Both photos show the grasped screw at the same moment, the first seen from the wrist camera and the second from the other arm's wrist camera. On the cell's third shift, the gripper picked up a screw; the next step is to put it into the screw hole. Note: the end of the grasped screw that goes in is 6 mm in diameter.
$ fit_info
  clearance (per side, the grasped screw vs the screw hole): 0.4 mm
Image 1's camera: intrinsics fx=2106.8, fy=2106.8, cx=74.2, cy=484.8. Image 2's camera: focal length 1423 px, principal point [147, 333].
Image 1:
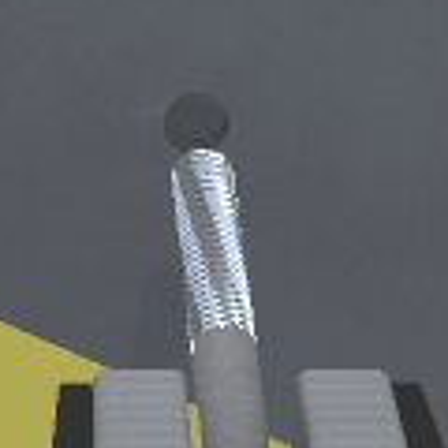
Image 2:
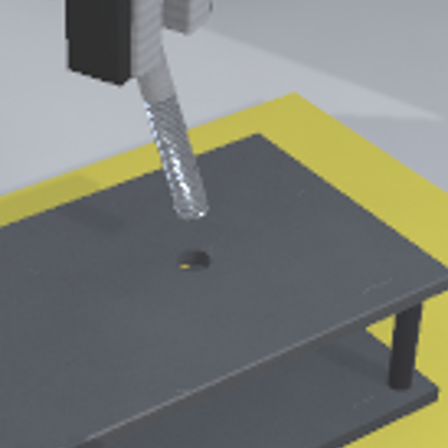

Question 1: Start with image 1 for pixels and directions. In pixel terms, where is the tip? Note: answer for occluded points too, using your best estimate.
[201, 170]
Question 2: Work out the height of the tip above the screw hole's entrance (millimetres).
10.8
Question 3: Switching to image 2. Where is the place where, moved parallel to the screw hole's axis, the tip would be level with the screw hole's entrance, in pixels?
[193, 260]
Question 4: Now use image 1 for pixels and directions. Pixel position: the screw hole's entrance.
[196, 123]
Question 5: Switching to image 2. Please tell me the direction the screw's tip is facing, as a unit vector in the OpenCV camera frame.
[0.27, 0.81, 0.52]
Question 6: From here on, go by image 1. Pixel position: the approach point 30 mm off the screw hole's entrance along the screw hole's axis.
[212, 264]
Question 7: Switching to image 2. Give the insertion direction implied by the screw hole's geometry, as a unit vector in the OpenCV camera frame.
[0.01, 0.78, 0.63]
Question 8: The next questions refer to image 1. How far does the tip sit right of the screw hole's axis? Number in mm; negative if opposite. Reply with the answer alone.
0.0
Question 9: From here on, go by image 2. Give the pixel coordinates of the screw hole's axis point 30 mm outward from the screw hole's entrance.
[194, 119]
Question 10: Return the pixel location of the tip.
[193, 212]
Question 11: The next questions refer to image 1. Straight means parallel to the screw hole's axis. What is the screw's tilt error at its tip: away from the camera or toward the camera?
The tip is off by 16° toward the camera.
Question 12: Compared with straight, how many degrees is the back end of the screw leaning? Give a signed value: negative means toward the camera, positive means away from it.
+16°
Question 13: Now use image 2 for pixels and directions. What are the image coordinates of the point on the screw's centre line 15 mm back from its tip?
[172, 139]
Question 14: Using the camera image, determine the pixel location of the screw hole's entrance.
[193, 260]
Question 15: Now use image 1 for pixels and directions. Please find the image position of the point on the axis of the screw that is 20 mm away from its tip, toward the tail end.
[219, 317]
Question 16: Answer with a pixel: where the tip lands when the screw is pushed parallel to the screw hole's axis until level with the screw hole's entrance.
[196, 123]
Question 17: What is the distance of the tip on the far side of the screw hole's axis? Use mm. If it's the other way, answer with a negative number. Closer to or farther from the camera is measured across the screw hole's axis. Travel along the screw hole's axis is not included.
0.0
